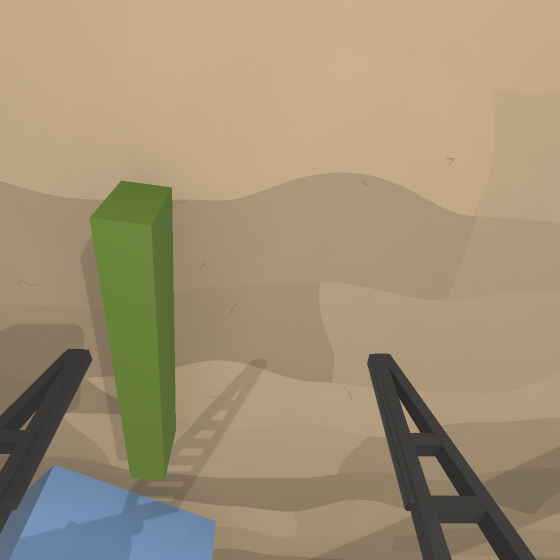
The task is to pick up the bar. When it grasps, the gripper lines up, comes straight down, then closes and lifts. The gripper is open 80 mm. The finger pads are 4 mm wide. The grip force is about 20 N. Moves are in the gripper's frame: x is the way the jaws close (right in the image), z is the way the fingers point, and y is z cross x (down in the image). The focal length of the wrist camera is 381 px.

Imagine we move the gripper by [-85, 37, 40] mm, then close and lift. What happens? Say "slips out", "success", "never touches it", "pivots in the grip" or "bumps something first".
bumps something first

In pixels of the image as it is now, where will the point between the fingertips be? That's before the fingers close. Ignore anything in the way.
[41, 342]

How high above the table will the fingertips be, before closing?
8 mm
